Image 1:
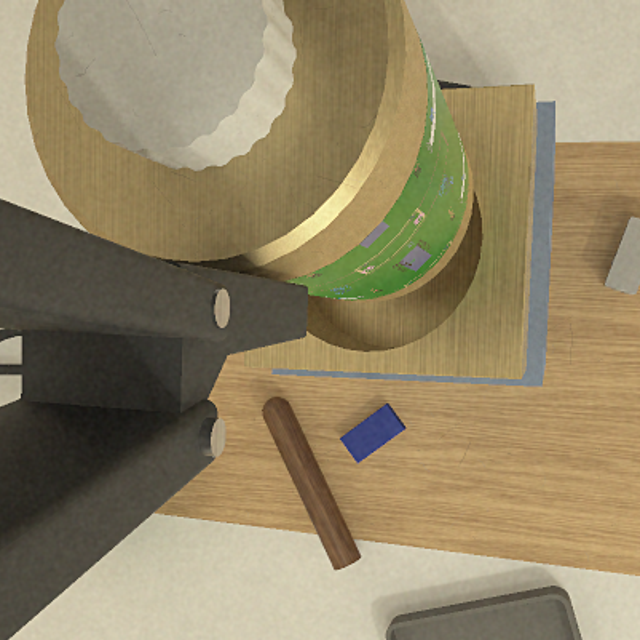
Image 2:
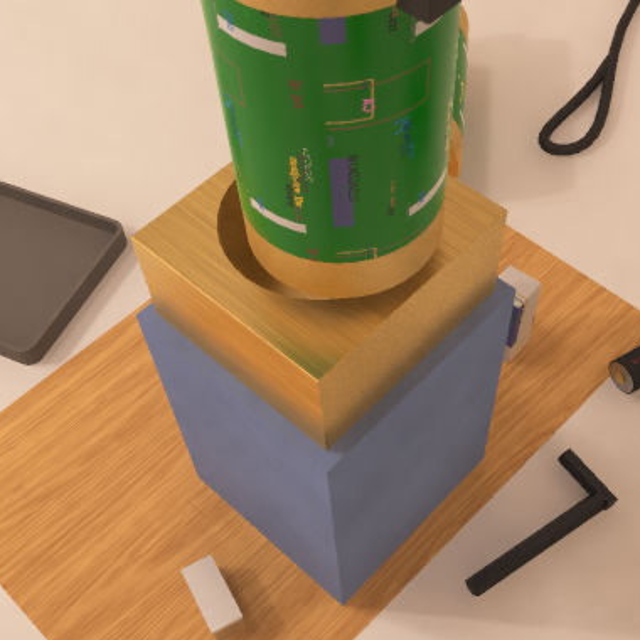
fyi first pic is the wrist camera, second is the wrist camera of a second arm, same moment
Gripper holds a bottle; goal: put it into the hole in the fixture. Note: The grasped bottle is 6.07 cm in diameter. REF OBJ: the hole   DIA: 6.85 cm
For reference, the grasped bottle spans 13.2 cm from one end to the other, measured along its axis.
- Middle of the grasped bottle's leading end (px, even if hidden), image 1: [369, 198]
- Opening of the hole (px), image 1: [368, 238]
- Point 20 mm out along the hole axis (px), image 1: [351, 231]
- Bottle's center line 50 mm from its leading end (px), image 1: [324, 163]
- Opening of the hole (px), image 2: [323, 215]
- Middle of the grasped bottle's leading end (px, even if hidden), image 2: [344, 222]
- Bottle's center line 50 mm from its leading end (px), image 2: [337, 94]
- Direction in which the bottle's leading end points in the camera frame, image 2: [0.05, 0.50, 0.86]
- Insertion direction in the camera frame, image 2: [0.05, 0.52, 0.85]
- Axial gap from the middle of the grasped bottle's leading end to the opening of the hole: 6 mm
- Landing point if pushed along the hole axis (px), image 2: [345, 235]
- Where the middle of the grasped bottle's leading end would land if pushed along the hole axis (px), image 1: [373, 201]

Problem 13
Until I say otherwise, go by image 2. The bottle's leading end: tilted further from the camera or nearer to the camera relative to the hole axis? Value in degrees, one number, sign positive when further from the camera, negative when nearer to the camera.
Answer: 1

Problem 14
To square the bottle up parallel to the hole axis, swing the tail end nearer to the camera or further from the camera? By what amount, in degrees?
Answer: Further, 1°

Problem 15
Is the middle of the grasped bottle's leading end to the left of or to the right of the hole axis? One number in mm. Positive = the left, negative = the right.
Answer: -7

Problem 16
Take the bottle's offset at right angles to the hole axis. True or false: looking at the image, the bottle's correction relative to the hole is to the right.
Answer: False

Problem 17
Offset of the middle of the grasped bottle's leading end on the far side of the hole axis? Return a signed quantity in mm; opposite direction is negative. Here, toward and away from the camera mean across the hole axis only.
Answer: -9

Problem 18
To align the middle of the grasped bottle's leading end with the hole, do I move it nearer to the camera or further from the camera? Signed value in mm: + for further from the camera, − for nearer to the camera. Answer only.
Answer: 9
